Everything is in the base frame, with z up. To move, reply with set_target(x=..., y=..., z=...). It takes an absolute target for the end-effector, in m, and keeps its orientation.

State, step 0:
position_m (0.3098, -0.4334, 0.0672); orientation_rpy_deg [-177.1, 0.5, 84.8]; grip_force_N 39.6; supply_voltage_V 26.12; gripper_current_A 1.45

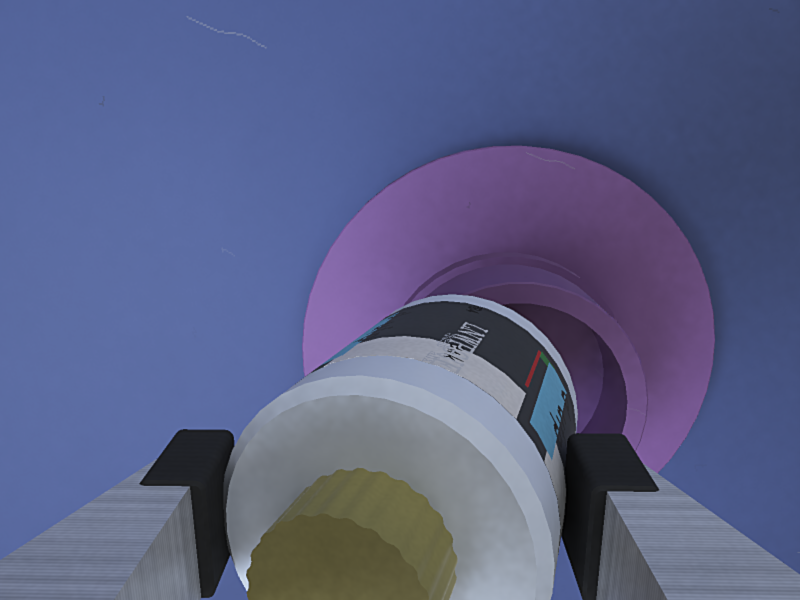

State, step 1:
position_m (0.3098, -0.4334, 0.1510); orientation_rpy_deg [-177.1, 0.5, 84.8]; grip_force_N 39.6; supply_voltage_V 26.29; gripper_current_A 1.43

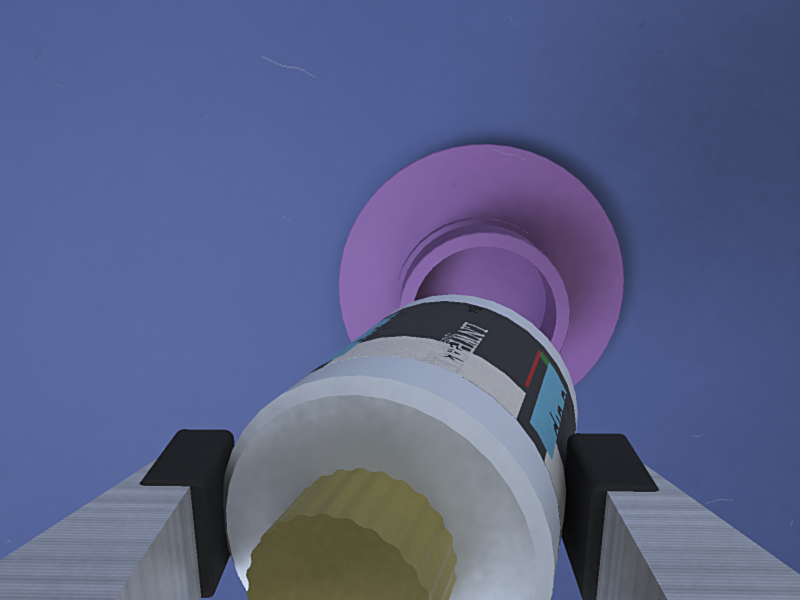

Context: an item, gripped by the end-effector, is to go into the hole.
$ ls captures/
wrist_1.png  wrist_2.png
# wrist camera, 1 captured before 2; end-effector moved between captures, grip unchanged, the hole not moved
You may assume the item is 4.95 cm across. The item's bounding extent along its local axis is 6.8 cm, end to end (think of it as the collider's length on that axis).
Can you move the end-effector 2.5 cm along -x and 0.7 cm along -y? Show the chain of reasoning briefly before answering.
Now at (0.3098, -0.4334, 0.1510)
Move by (-0.0250, -0.0070, 0.0000)
x: 0.3098 - 0.0250 = 0.2848
y: -0.4334 - 0.0070 = -0.4404
z: 0.1510 + 0.0000 = 0.1510
Answer: set_target(x=0.2848, y=-0.4404, z=0.1510)
